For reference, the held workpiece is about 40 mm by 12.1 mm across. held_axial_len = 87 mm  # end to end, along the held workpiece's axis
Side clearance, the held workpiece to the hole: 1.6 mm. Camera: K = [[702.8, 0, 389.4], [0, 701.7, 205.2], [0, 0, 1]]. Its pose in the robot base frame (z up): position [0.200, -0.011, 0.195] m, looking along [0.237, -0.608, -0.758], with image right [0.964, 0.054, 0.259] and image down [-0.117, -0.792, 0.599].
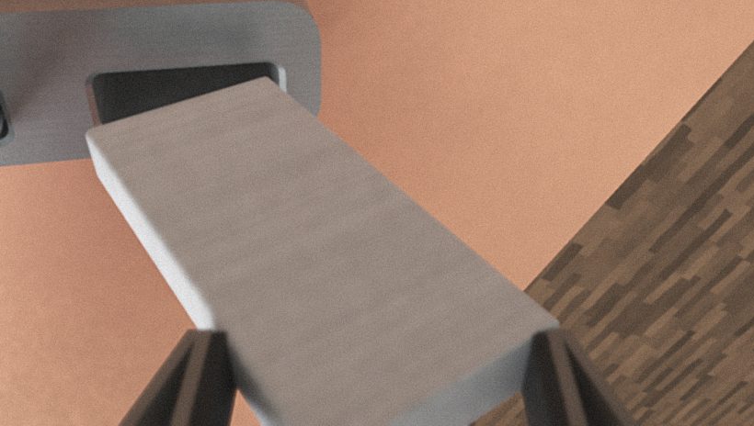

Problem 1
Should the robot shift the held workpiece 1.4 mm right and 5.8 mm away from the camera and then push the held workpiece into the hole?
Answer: No. Tilt the held workpiece's rear end 21° left, pivoting on its tip. Twist it 3° clockwise, as seen from its rear end. Then make that move, and guide it straight in.
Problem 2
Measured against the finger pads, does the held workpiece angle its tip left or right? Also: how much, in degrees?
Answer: left, 35°
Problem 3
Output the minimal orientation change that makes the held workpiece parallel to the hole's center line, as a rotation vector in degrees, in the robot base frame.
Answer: [1, -21, 0]
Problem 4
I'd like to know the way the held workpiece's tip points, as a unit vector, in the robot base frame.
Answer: [-0.35, -0.01, -0.94]
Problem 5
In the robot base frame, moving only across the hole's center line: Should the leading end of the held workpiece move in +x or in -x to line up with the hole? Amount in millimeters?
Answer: +x, 1.1 mm
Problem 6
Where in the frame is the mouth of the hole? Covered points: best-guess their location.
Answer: [190, 98]
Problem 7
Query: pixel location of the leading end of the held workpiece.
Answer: [186, 125]
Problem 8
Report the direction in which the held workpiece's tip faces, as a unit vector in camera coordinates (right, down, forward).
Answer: [-0.58, -0.51, 0.63]
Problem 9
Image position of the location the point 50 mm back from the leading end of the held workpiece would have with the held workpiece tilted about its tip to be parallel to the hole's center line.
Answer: [199, 288]
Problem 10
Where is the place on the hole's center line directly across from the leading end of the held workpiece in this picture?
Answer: [195, 148]
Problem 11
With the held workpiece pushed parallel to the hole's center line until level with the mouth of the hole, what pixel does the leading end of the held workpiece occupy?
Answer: [183, 76]
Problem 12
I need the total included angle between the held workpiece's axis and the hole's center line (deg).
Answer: 21°
